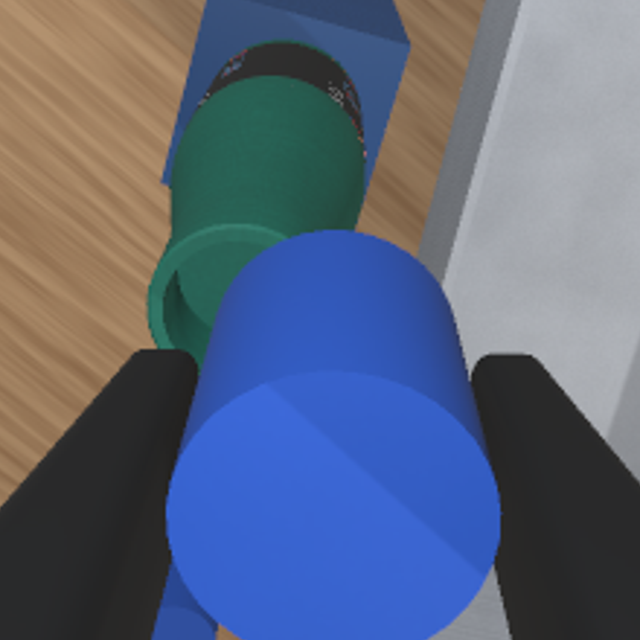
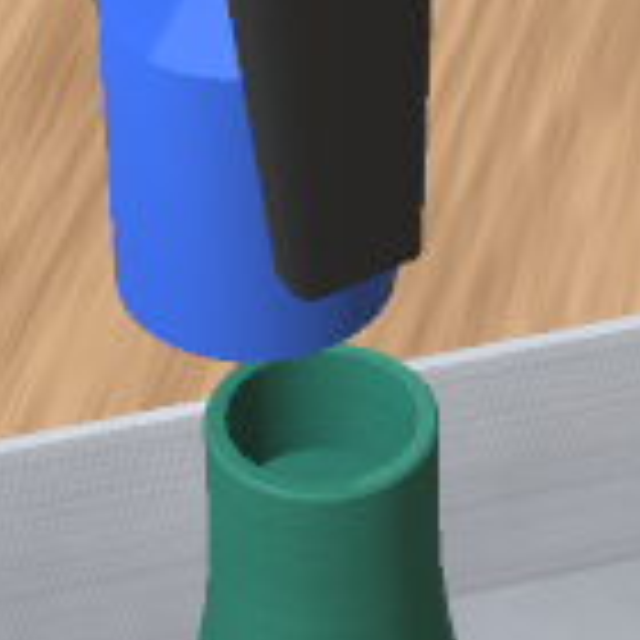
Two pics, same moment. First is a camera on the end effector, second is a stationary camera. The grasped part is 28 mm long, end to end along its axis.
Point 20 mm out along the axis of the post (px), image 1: (216, 411)
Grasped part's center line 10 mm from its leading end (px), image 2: (252, 175)
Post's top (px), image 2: (321, 416)
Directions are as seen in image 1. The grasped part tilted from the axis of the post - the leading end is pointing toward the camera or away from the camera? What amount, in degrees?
0°
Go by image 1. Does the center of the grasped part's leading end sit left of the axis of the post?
No
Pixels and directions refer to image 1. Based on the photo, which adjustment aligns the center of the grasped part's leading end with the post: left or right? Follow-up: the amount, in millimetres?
10 mm left
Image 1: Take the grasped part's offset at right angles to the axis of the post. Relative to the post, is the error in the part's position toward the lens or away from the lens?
Toward the lens
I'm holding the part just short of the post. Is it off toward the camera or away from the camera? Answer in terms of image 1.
It's off toward the camera.
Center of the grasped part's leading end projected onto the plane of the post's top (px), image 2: (258, 348)
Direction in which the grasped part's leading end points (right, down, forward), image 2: [0.04, 0.80, 0.59]
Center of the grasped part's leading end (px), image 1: (335, 344)
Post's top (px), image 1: (238, 313)
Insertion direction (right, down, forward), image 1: [0.02, -0.26, 0.97]
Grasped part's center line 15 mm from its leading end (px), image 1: (334, 426)
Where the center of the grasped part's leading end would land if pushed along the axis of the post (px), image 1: (335, 308)
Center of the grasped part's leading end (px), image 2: (255, 272)
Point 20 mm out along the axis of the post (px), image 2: (317, 222)
